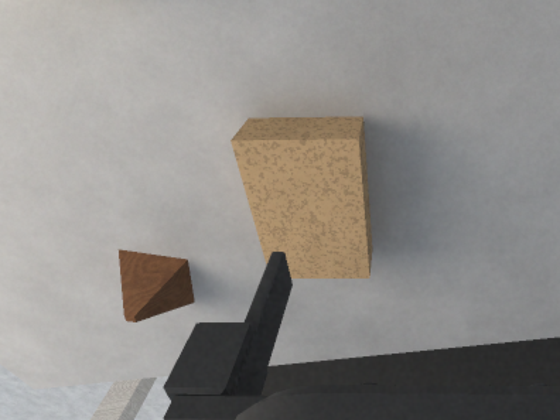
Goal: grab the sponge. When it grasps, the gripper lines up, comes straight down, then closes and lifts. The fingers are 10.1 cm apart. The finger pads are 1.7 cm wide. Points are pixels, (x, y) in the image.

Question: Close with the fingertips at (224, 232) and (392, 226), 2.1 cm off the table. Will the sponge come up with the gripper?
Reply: Yes
